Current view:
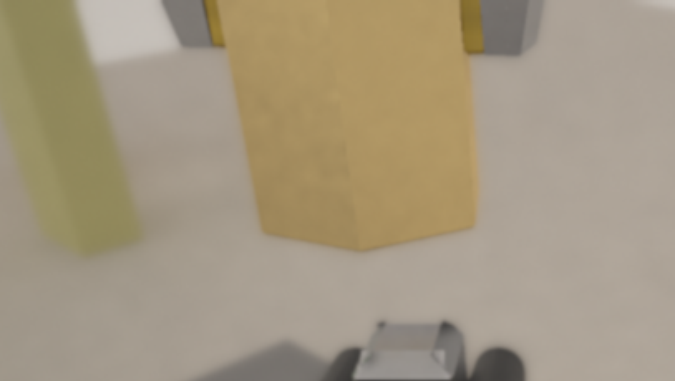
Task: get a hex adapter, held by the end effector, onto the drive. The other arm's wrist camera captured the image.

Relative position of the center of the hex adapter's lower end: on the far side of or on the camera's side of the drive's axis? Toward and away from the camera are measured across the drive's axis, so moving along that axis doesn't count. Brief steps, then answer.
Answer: Lower end at (377, 213), drive at (408, 336)
Gap along the axis ≈ 11.4 mm
Pushed straight on, it lands at (392, 321)
Its miss has a component of 16.2 px away from the camera
Scale that way ≈ 4.77 px/mm
Offset = 16.2 / 4.77 = 3.4 mm
=> Far side

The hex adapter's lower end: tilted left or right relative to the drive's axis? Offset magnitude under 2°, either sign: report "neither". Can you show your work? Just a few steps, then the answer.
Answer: Lower end at (377, 213)
10 mm back along its center line: (363, 102)
If it were straight, that would be at (362, 104)
The difference has a component of 1.4 px right
At about 11.74 px/mm, that's 1.4 / 11.74 = 0.1 mm
Its back end leans asin(0.1 / 10) = 1° that way, so its lower end points left
=> neither

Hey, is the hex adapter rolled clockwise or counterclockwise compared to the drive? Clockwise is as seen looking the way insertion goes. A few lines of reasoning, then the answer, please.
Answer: Across its lower end, its midline runs from (275, 215) to (478, 210)
Matched to the drive, that would run from (277, 213) to (477, 212)
So it's rolled about 5° counterclockwise
=> Counterclockwise

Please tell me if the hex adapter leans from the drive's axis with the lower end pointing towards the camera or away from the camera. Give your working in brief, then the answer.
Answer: If it were straight, the hex adapter would be seen about 69° from end-on
It's seen about 72° from end-on
Its back end leans 72 - 69 = 3° away from the camera, so its lower end points towards the camera
=> Towards
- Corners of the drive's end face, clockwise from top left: (376, 317), (454, 317), (442, 356), (359, 356)
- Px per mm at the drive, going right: 10.6
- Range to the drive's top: 9.3 cm
